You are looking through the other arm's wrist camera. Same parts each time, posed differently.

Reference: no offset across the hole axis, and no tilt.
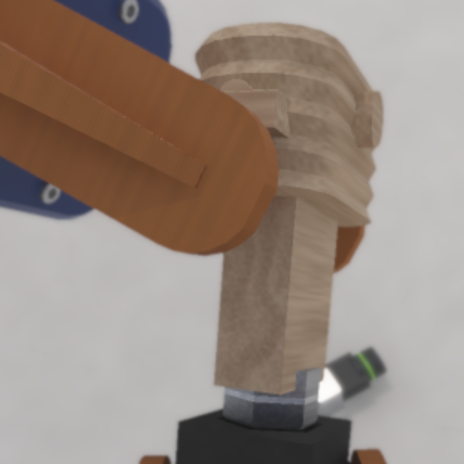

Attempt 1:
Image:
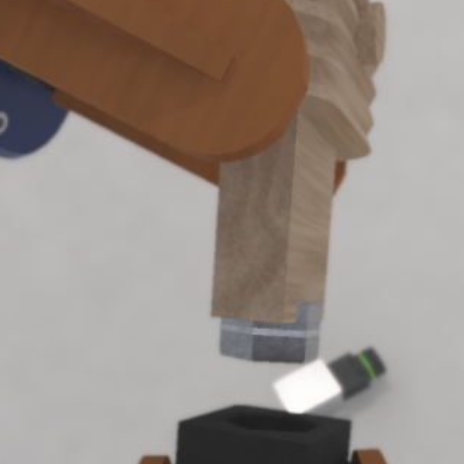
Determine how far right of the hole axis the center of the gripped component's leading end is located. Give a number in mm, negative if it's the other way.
-1.0
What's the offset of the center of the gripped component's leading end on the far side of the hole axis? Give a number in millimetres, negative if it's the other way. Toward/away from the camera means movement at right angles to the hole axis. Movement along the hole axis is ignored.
-4.6
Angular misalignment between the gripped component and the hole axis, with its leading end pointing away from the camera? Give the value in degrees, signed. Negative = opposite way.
1
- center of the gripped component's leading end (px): (269, 357)
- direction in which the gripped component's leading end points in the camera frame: [-0.07, 0.99, 0.09]

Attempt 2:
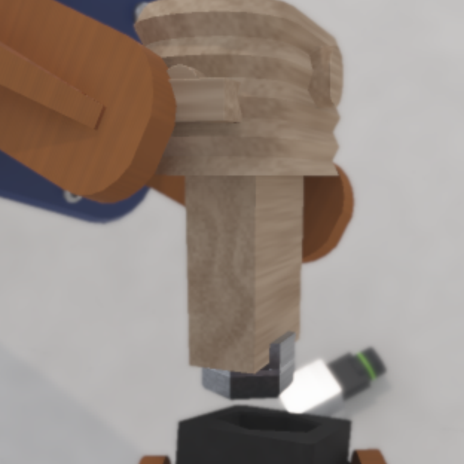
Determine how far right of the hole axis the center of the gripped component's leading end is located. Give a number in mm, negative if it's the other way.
-4.1
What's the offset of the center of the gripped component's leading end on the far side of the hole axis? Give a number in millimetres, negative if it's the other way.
3.1
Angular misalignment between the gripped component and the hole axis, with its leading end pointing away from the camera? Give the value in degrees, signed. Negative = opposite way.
11
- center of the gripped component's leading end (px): (248, 386)
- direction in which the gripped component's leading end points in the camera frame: [-0.01, 0.97, 0.26]

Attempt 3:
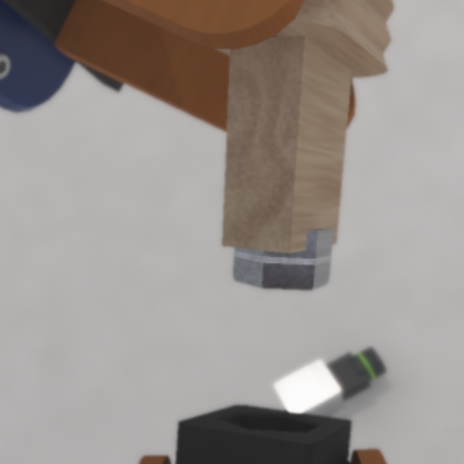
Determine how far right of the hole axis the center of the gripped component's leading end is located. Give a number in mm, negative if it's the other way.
0.0
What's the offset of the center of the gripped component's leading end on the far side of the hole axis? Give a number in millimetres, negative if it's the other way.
0.0
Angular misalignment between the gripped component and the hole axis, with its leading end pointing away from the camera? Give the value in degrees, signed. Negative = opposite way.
10
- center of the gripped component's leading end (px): (281, 283)
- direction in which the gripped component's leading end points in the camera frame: [-0.06, 0.97, 0.24]

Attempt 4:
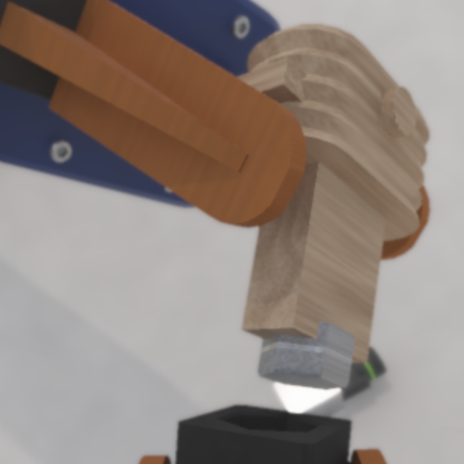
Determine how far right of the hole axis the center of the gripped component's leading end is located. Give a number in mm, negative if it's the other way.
4.7
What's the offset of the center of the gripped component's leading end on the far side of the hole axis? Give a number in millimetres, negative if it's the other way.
4.6
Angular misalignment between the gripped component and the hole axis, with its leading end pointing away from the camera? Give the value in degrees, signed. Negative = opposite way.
-16
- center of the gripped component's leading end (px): (301, 381)
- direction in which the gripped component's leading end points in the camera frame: [-0.16, 0.97, -0.20]

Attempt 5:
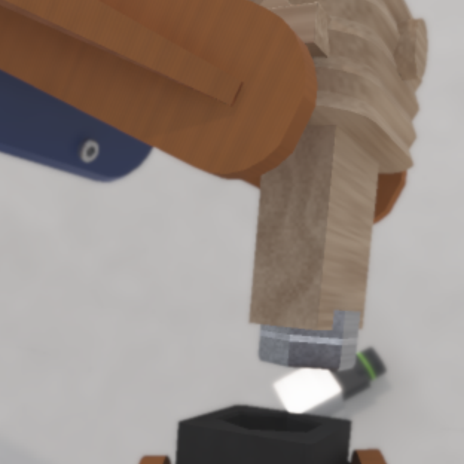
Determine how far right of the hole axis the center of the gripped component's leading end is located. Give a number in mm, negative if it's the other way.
5.1
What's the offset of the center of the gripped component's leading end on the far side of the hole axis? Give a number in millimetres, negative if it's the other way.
-1.7
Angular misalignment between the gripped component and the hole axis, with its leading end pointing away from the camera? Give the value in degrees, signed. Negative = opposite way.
0
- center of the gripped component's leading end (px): (306, 364)
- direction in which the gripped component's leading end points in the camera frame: [-0.09, 0.99, 0.07]

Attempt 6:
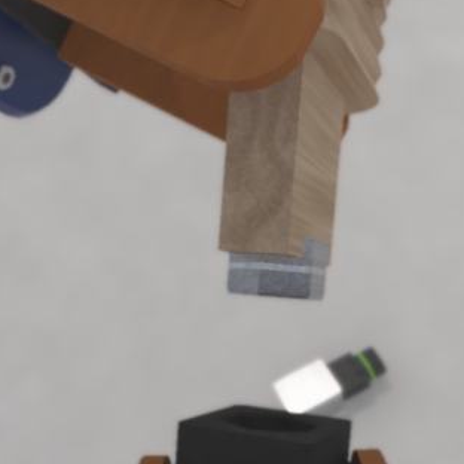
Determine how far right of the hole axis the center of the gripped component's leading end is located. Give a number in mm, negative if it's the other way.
-0.7
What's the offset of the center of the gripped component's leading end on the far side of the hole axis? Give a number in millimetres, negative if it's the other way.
-1.7
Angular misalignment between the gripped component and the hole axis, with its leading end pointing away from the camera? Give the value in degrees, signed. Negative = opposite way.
0
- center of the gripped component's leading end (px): (275, 297)
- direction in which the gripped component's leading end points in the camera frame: [-0.08, 0.99, 0.07]

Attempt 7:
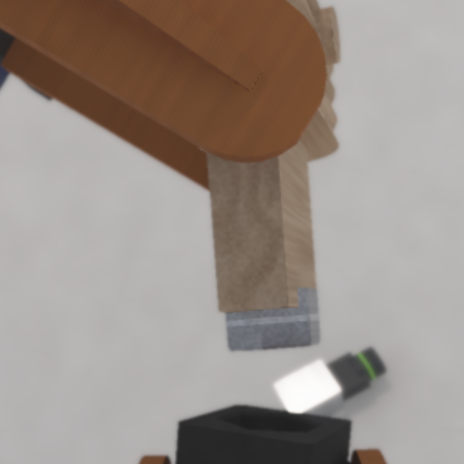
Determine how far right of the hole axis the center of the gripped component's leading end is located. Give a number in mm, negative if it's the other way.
-0.1
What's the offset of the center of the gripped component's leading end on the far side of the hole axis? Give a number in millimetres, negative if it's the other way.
0.2
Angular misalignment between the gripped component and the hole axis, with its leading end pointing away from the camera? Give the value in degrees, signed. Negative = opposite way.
-2
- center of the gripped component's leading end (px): (275, 347)
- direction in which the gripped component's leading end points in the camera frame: [0.07, 1.00, 0.03]
